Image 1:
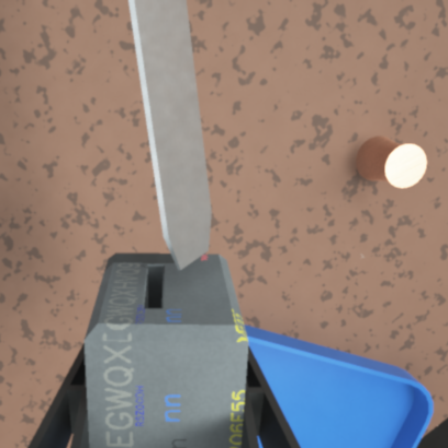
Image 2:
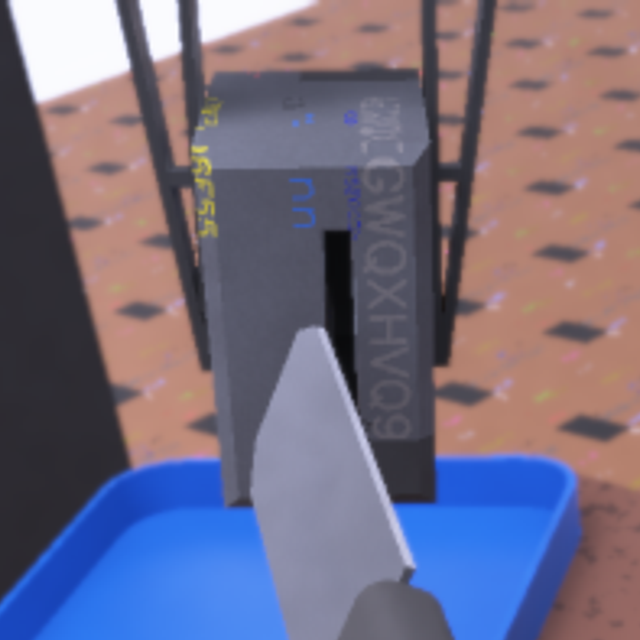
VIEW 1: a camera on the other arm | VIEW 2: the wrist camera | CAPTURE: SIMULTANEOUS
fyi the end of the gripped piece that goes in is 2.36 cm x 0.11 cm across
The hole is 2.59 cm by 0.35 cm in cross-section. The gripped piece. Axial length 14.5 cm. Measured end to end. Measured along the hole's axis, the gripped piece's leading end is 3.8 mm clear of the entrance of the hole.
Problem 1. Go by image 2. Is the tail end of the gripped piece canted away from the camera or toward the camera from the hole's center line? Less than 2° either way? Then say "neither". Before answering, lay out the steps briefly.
If it were straight, the gripped piece would be seen about 19° from end-on
It's seen about 24° from end-on
Its tail end leans 24 - 19 = 5° away from the camera, so its tip points toward the camera
=> Away
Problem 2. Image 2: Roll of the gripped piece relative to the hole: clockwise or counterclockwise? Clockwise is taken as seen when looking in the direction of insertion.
Clockwise
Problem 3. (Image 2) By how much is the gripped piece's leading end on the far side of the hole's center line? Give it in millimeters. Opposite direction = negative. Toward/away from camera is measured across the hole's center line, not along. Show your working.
Image 2: tip at (278, 387), hole at (341, 335)
Image 1: tip at (194, 260), hole at (154, 284)
Let g be the gap along the axis, d the offset away from image 2's camera, and s the offset to the right in image 2
s ≈ -7.8 mm
In image 2 it looks 6.7 mm out along the axis: 0.3 g + 0.95 d + 0.05 s = 6.7
In image 1 it looks 5.4 mm out along the axis: 0.94 g + 0.35 d + 0.05 s = 5.4
Solving: g = 3.8 mm, d = 6.3 mm
=> 6.3
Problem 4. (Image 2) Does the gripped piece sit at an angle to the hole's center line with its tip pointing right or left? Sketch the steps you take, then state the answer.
Tip at (278, 387)
50 mm back along its center line: (337, 574)
If it were straight, that would be at (264, 542)
The difference has a component of 74.8 px right
At about 9.22 px/mm, that's 74.8 / 9.22 = 8.1 mm
Its tail end leans asin(8.1 / 50) = 9° that way, so its tip points left
=> Left
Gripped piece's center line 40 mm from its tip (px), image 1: (167, 62)
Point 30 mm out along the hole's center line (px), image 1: (154, 138)
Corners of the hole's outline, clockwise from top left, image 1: (148, 264), (163, 264), (161, 308), (143, 308)
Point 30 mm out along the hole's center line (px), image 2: (340, 415)
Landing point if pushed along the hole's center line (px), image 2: (279, 377)
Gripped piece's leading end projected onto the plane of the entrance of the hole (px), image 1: (193, 276)
